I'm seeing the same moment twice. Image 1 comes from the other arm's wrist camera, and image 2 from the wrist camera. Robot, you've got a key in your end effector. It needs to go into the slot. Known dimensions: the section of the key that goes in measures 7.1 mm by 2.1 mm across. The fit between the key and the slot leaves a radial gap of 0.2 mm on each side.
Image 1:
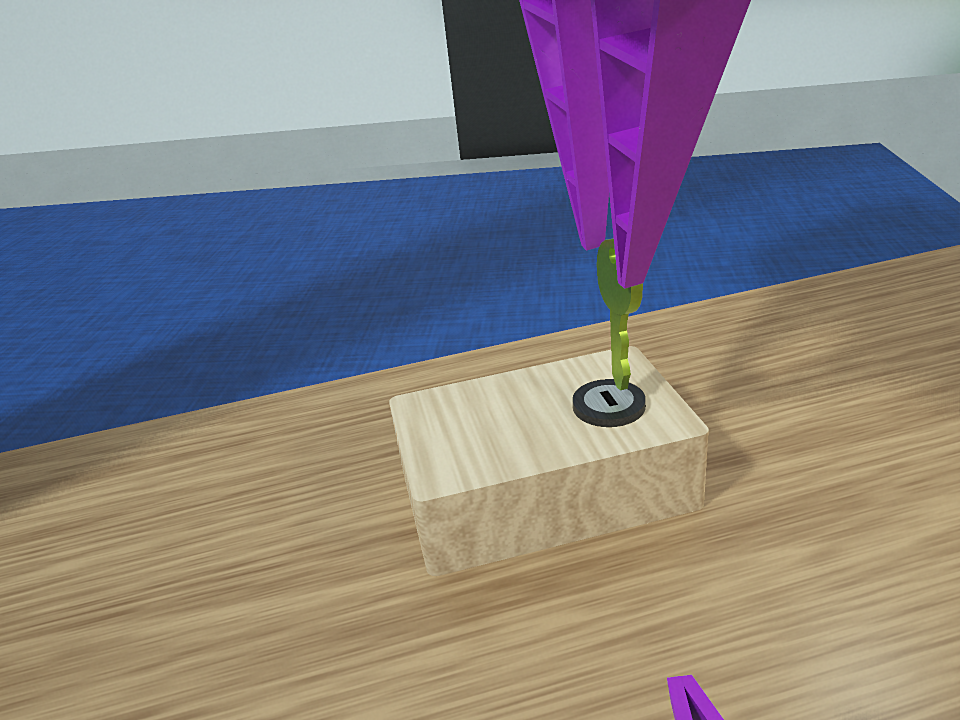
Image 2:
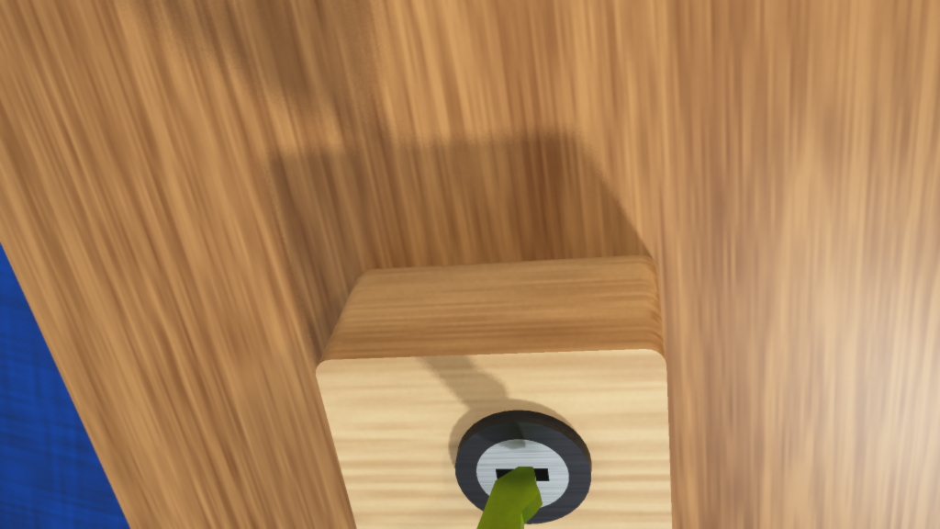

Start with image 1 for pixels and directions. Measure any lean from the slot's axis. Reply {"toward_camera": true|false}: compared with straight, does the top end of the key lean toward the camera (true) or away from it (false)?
{"toward_camera": false}
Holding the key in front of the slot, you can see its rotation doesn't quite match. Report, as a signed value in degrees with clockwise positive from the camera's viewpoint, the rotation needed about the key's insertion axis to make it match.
+5 degrees
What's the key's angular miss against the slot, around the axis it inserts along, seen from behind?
5 degrees counterclockwise
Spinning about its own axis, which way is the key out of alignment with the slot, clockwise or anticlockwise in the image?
It's out anticlockwise.
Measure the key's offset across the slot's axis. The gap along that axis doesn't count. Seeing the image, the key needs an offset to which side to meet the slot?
The left
